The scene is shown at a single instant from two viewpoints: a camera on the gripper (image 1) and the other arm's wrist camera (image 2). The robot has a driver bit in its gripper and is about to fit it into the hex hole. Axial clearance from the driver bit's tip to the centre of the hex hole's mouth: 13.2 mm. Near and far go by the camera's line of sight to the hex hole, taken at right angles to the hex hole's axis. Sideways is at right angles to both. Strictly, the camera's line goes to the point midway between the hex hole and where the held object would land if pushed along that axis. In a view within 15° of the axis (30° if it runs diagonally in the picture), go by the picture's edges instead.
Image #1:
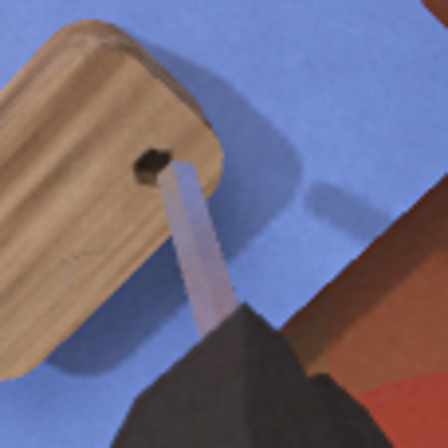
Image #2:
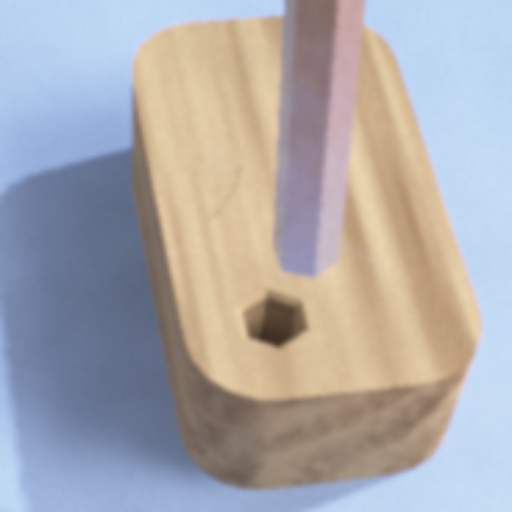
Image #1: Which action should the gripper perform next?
Swing the driver bit's rear end 3° to the right and 4° nearer to the camera, pivoting on its leading end. Turn it 4° clockwise, as seen from its rear end. Move the driver bit 3 mm to the left and 3 mm further from the camera. Then slide it straight in.
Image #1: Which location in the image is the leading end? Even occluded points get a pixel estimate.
(177, 178)
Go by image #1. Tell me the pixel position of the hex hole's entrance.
(156, 170)
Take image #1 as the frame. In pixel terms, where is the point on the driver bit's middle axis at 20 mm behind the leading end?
(195, 240)
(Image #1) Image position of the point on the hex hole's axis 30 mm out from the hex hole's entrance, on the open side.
(186, 242)
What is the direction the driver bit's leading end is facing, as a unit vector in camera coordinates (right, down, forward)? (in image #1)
[-0.03, -0.57, 0.82]
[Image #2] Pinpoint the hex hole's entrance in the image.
(272, 318)
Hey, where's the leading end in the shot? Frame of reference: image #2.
(305, 257)
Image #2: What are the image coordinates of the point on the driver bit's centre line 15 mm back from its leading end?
(314, 133)
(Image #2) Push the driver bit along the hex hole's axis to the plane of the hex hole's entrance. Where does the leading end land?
(291, 341)
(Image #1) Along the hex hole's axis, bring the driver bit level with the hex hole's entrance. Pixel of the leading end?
(164, 149)
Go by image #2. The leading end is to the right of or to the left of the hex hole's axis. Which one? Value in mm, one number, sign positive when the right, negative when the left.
+2
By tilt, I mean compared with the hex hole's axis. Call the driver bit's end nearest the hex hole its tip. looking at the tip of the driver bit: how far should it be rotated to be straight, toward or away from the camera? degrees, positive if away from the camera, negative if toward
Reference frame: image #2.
+4°
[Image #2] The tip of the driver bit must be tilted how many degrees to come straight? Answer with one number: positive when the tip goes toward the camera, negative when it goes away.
-4°
